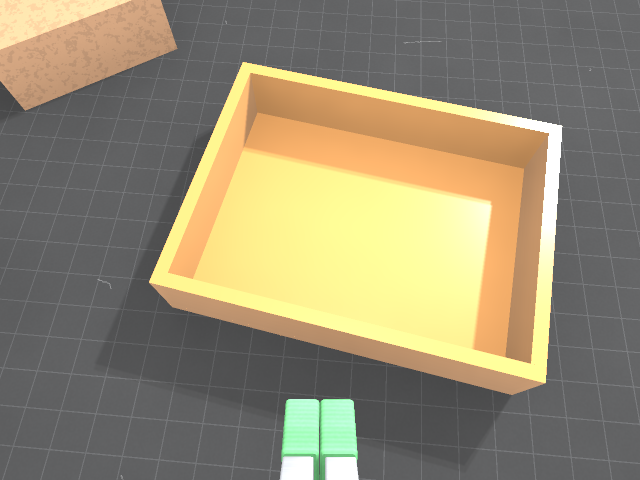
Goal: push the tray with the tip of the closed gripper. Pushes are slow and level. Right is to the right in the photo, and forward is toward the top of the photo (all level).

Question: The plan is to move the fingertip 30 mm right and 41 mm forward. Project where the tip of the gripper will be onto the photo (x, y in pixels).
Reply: [420, 278]

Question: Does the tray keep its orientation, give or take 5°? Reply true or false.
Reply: false
